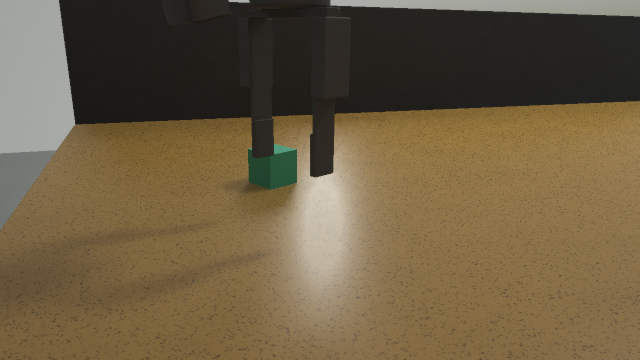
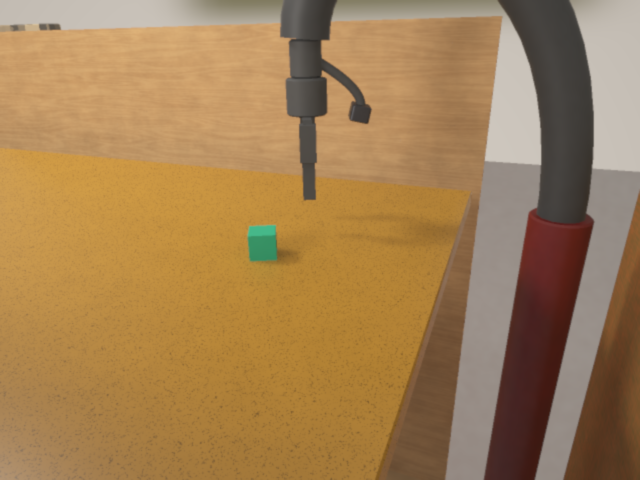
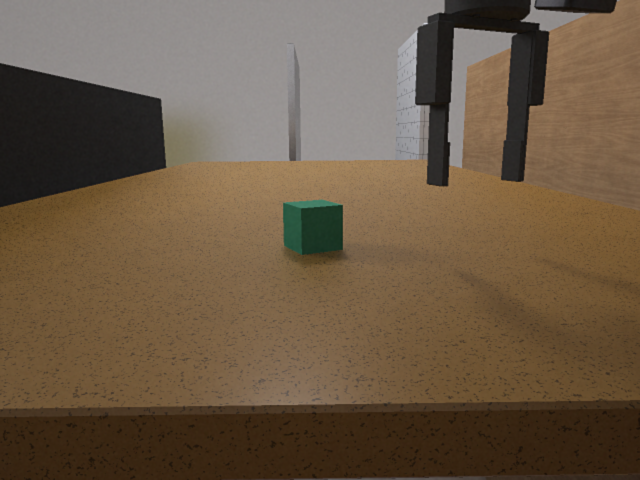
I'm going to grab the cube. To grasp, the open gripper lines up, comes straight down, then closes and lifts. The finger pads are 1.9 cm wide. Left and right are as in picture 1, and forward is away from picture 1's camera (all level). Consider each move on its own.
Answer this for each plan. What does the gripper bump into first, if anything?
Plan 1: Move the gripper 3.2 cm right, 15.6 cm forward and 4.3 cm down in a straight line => The cube
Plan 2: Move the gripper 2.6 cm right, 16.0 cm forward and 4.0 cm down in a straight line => The cube
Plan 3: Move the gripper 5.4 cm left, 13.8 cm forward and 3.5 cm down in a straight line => The cube
